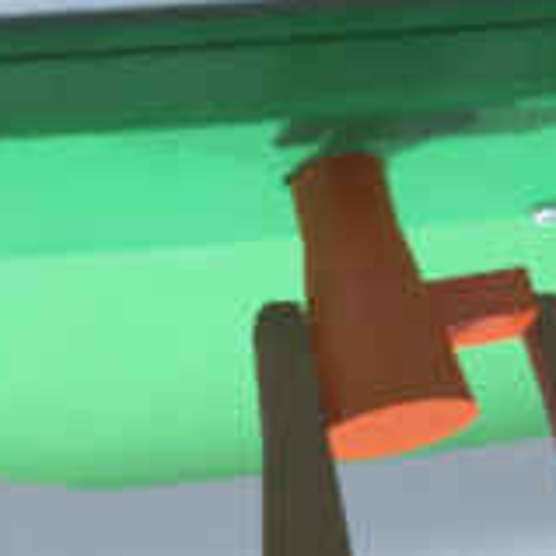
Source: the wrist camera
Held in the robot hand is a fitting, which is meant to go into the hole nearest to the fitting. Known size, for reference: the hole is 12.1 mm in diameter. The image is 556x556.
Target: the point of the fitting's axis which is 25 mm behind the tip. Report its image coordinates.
x=386, y=394
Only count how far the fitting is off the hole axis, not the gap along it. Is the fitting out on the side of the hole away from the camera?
No
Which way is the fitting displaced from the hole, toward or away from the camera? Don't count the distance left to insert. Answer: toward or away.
toward
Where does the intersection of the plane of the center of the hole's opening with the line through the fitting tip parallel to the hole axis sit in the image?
x=335, y=165
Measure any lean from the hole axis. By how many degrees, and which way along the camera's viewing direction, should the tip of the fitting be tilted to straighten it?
11° toward the camera
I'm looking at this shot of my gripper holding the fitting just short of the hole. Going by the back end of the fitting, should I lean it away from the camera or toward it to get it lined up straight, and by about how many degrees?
Away from the camera, 11°
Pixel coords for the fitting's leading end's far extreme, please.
x=340, y=195
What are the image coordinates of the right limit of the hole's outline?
x=390, y=168
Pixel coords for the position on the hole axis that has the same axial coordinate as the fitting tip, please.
x=337, y=186
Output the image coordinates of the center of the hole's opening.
x=336, y=176
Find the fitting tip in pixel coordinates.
x=336, y=176
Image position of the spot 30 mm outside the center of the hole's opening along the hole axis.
x=366, y=446
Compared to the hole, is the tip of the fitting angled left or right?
Left.
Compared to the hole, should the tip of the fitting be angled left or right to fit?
Right.
